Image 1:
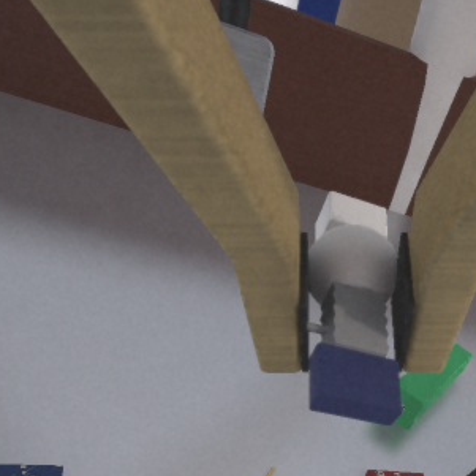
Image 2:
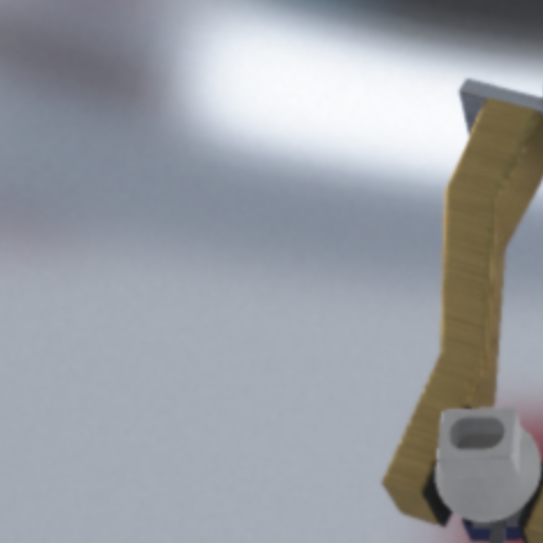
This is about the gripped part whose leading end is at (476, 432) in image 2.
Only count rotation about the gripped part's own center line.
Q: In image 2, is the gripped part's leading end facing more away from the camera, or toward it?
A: toward

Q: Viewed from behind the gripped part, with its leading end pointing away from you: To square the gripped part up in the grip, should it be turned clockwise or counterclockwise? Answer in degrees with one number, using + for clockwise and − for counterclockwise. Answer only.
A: -19.9

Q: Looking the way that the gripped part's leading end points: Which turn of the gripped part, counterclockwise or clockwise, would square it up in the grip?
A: counterclockwise

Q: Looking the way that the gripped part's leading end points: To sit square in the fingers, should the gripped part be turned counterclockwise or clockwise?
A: counterclockwise

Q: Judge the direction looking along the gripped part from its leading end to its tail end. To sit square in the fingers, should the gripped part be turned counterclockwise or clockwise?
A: clockwise
